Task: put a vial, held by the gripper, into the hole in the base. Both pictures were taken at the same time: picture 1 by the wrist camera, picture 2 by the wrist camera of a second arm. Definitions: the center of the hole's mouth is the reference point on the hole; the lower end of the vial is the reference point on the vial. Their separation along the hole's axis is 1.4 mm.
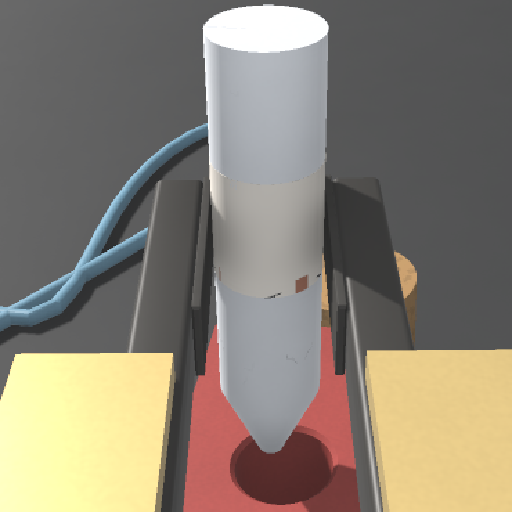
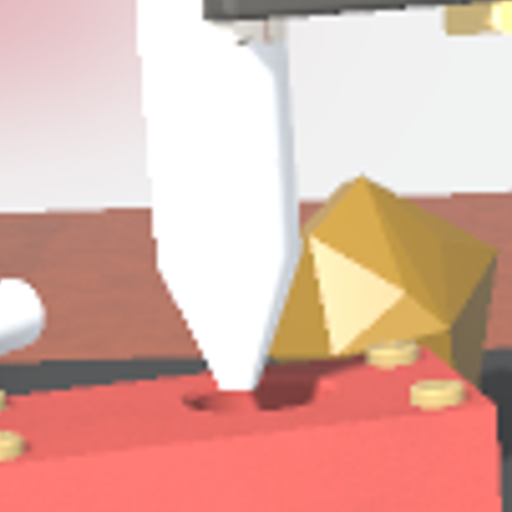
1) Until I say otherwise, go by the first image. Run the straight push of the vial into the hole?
No. Swing the vial's back end 5° to the left and 2° away from the viewer, pivoting on its lower end. Move the vial 1.8 mm to the right and 3.3 mm toward the viewer. Then push it straight in.
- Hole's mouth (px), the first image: [283, 462]
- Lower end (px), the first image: [270, 444]
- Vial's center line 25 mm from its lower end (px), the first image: [269, 334]
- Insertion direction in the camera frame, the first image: [0.11, 0.87, 0.48]
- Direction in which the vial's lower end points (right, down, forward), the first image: [0.02, 0.85, 0.52]
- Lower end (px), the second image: [239, 388]
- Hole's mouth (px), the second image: [259, 393]
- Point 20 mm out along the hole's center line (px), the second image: [246, 224]
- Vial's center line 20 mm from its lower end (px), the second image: [226, 216]
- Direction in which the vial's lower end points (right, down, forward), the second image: [0.08, 0.96, 0.27]
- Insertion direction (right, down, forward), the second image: [0.08, 0.93, 0.36]
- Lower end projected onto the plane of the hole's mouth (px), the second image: [240, 400]
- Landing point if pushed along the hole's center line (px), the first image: [271, 450]
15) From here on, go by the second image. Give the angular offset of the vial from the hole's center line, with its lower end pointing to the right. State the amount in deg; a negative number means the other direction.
0
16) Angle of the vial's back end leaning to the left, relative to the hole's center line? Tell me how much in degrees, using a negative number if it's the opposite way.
0
